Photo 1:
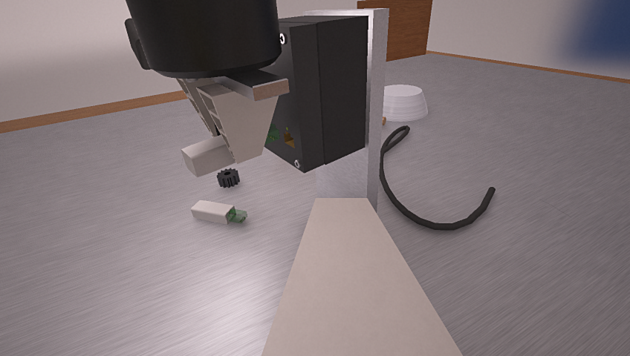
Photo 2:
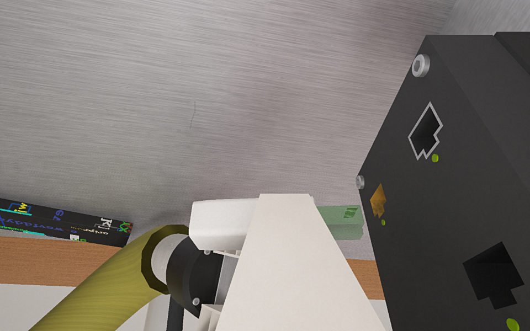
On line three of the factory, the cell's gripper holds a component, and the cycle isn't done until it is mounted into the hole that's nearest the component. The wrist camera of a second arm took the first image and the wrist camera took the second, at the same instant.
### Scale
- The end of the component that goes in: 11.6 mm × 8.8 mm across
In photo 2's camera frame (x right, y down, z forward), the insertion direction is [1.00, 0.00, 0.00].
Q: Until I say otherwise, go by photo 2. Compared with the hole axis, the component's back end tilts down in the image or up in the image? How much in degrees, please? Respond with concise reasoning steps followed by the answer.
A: Tip at (358, 221)
50 mm back along its center line: (214, 225)
If it were straight, that would be at (212, 221)
The difference has a component of 4.7 px down in the image
At about 2.95 px/mm, that's 4.7 / 2.95 = 1.6 mm
Its back end leans asin(1.6 / 50) = 2° that way, so its tip points up in the image
Answer: 2 deg down
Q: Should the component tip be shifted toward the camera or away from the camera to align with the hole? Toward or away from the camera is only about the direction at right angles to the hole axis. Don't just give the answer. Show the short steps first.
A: Photo 2: tip at (358, 221), hole at (377, 200)
Photo 1: tip at (274, 131), hole at (289, 140)
Let g be the gap along the axis, d the offset away from photo 2's camera, and s the offset downward in photo 2
s ≈ 7.3 mm
In photo 2 it looks 6.3 mm out along the axis: 0.93 g + 0.38 d - 0.01 s = 6.3
In photo 1 it looks -8.6 mm across the axis (down is positive): 0.82 d - 0.58 s = -8.6
Solving: g = 9.0 mm, d = -5.3 mm
Answer: away
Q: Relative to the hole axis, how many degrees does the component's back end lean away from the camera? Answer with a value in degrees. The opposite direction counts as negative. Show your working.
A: Tip at (358, 221)
50 mm back along its center line: (214, 225)
If it were straight, that would be at (212, 221)
The difference has a component of 1.4 px away from the camera
At about 0.48 px/mm, that's 1.4 / 0.48 = 2.9 mm
Its back end leans asin(2.9 / 50) = 3° that way, so its tip points toward the camera
Answer: 3
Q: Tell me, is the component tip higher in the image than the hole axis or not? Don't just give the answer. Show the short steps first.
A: Tip at (358, 221), hole at (377, 200)
Gap along the axis ≈ 9.1 mm
Pushed straight in, it lands at (385, 221)
Its miss has a component of 21.1 px down in the image
Scale that way ≈ 2.87 px/mm
Offset = 21.1 / 2.87 = 7.4 mm
Answer: no
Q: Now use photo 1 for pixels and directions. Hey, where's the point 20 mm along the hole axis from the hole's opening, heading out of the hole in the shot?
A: (262, 150)
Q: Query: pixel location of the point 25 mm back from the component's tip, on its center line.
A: (240, 144)
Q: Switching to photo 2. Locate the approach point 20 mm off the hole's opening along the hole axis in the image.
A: (322, 200)
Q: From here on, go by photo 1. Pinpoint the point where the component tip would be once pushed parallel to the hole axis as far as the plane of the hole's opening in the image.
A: (286, 127)
